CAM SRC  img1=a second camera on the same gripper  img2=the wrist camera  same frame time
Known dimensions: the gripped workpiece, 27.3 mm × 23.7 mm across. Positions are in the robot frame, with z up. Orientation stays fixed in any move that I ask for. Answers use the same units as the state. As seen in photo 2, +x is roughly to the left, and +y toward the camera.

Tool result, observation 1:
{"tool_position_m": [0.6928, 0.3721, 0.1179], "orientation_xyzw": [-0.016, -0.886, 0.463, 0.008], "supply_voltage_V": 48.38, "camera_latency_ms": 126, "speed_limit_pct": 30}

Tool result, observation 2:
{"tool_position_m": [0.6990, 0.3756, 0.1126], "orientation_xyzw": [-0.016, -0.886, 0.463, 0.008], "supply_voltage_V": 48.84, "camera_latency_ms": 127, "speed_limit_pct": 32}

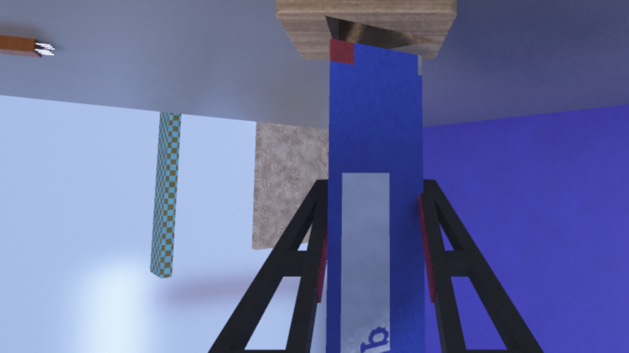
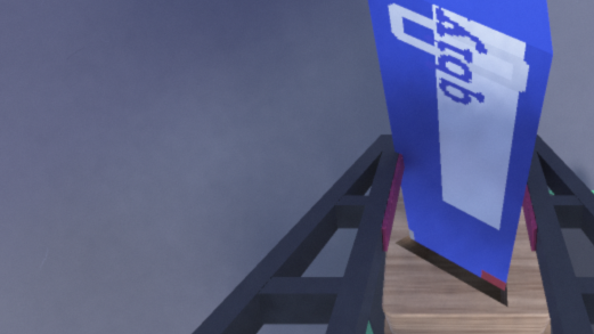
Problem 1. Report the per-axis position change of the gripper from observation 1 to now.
[0.0062, 0.0035, -0.0053]
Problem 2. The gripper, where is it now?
[0.6990, 0.3756, 0.1126]
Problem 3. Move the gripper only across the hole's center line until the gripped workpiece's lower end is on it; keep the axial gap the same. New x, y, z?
[0.6998, 0.3750, 0.1126]
